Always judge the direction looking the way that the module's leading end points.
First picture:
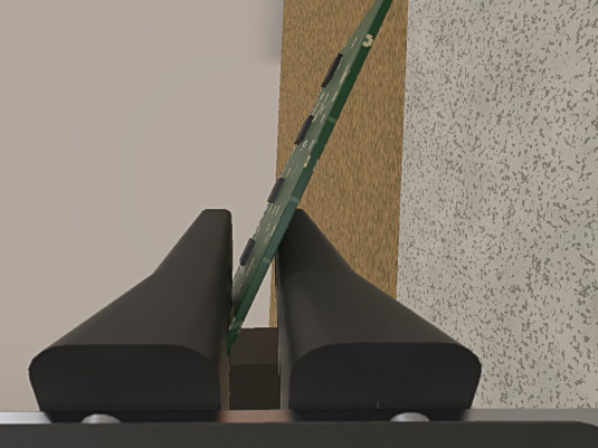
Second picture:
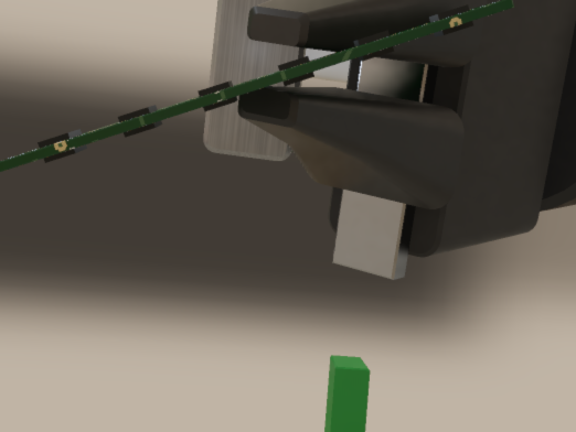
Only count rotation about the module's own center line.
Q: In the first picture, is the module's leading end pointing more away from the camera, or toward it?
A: away
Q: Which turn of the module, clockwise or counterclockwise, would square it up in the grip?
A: counterclockwise
